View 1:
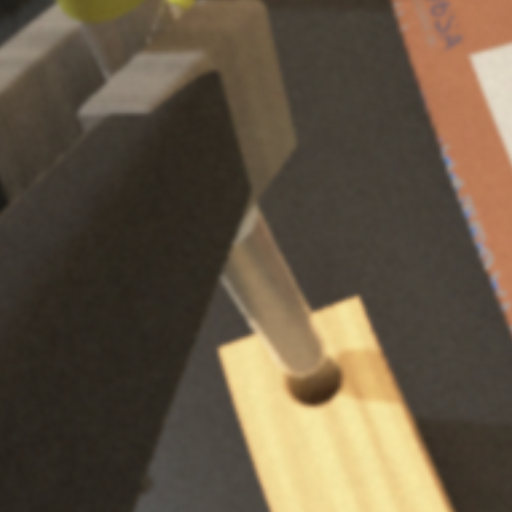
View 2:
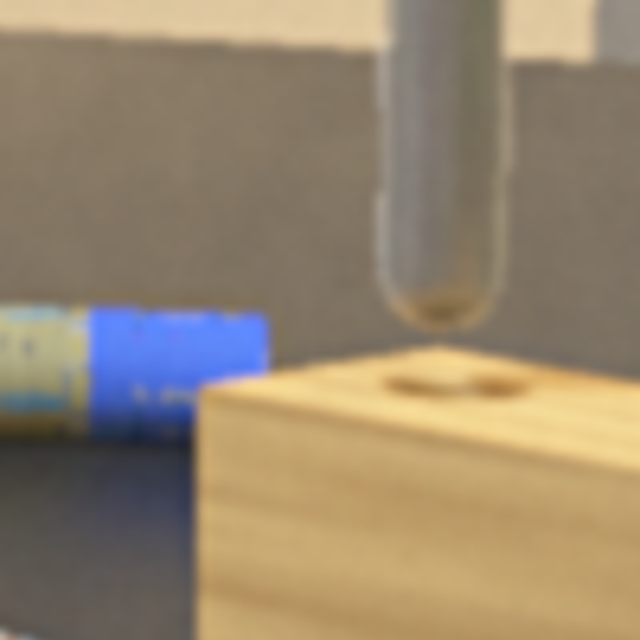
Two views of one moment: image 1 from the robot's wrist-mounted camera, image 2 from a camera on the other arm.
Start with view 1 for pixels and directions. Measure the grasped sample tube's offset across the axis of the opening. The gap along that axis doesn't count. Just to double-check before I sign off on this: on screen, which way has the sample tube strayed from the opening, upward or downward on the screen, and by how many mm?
Upward, 1.6 mm
